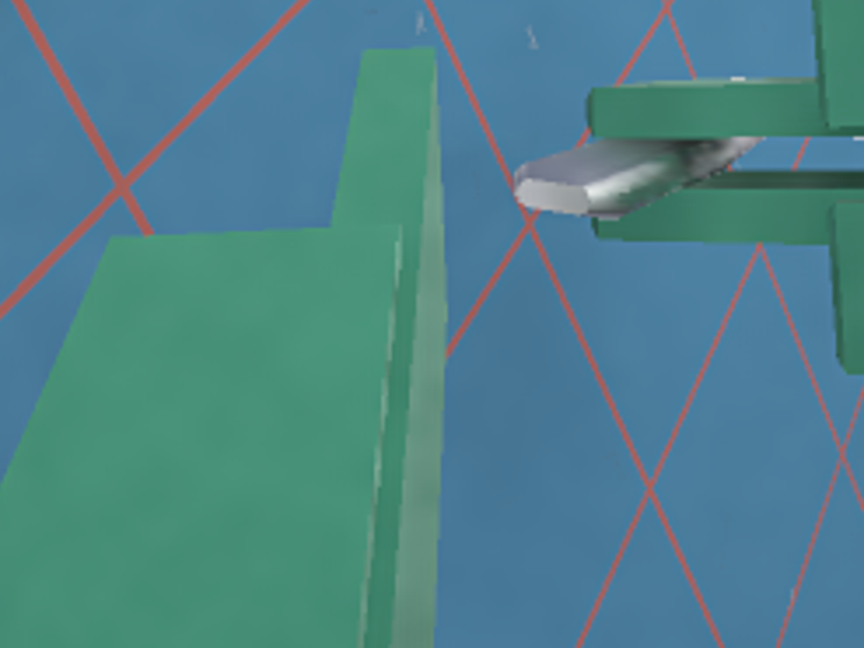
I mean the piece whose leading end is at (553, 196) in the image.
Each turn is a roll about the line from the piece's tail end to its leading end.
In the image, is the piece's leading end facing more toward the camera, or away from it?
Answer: Toward
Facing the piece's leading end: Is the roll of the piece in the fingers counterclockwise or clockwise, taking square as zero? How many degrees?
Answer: Clockwise, 7°
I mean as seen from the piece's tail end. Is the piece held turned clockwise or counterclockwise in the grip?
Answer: Counterclockwise
